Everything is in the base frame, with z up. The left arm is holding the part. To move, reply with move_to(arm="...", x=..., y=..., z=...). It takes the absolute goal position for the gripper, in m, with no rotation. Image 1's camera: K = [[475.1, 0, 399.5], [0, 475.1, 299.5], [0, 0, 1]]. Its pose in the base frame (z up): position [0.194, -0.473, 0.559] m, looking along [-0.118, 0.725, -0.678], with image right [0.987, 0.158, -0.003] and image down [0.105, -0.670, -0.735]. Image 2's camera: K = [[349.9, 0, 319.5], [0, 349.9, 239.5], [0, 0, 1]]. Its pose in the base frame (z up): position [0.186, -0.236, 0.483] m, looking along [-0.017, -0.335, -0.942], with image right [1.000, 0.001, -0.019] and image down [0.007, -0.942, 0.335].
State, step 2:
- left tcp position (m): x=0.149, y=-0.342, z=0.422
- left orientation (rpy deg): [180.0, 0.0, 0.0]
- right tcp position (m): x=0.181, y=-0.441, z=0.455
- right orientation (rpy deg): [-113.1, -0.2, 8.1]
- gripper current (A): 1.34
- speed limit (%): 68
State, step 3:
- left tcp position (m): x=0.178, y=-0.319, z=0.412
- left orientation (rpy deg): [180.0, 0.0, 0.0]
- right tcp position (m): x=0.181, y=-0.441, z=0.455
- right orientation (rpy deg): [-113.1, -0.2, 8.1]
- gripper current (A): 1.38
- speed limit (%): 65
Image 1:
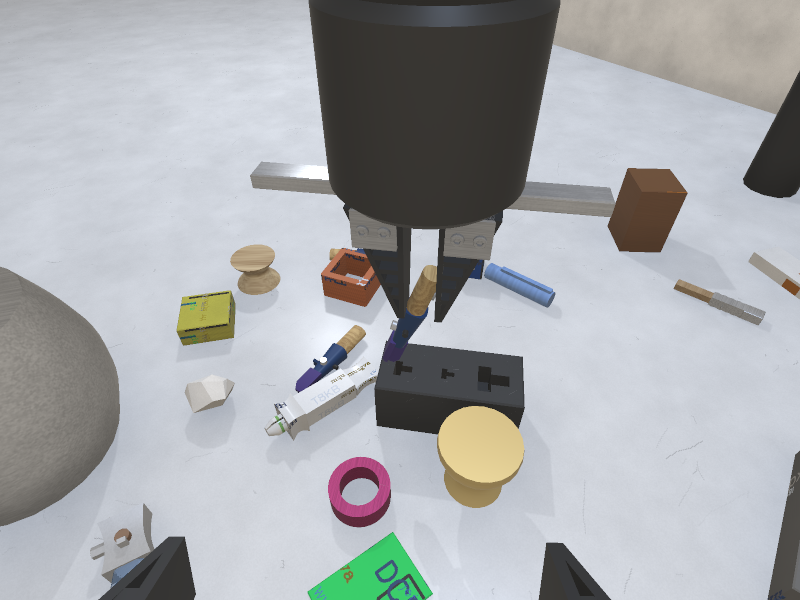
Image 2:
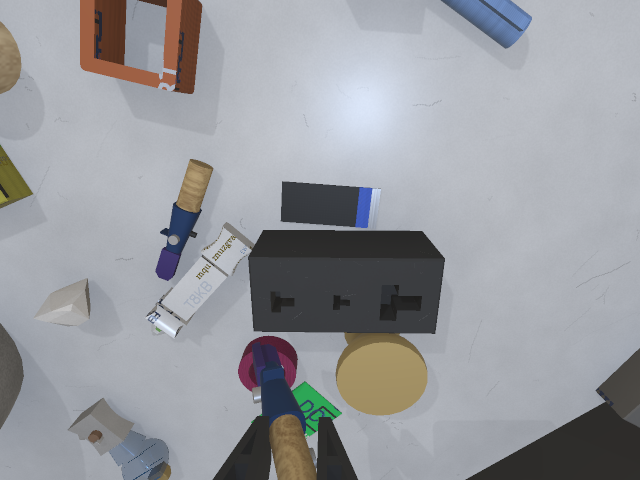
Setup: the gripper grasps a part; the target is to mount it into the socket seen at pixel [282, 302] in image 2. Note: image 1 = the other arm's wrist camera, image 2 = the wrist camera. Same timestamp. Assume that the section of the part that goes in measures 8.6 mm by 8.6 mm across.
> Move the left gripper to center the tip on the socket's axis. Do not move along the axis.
move_to(arm="left", x=0.184, y=-0.310, z=0.412)
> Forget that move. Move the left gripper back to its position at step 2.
move_to(arm="left", x=0.149, y=-0.342, z=0.422)
